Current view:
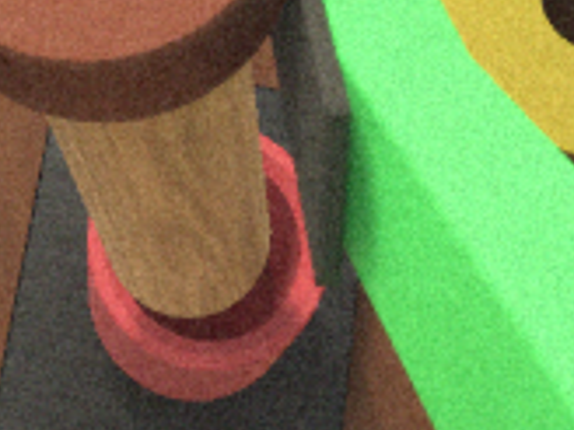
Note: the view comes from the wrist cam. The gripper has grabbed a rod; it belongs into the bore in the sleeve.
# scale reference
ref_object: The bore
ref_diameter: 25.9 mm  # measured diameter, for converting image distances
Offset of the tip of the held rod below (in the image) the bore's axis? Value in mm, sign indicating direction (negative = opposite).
0.5
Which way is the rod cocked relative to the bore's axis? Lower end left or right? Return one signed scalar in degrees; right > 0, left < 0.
7
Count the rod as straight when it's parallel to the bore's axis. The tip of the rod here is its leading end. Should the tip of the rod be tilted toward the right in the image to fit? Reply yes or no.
no
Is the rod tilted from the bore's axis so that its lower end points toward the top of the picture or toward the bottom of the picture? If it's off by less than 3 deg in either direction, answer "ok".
Down
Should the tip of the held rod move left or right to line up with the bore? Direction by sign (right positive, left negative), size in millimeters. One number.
3.6
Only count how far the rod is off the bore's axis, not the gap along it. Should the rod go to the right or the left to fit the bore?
It should go to the right.
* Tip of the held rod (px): (187,231)
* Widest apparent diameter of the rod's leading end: 168 px
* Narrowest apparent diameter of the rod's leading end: 164 px
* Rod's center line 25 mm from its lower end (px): (172,177)
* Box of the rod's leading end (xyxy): [105, 149, 270, 317]
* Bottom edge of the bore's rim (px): (212,339)
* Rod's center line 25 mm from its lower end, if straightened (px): (197,195)
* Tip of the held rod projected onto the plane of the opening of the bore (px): (183,245)
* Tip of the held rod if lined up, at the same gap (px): (213,227)
